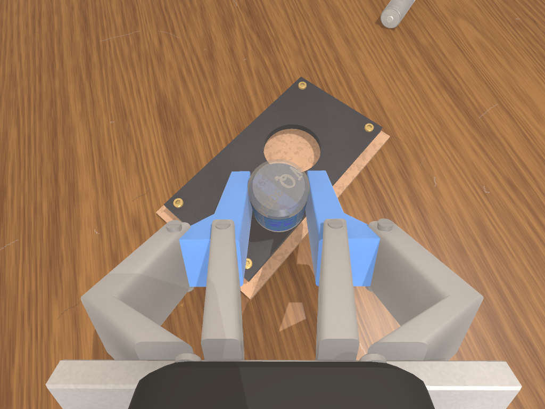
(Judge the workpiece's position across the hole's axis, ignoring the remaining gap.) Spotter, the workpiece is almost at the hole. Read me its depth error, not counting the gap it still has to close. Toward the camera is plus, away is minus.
+40.1 mm
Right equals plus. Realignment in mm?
5.6 mm
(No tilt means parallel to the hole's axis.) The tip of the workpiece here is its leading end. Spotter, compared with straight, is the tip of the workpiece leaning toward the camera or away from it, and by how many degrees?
Away from the camera, 5°
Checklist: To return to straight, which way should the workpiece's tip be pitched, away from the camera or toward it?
The tip should be pitched 5° toward the camera.
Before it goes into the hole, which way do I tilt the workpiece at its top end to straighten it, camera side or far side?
Far side
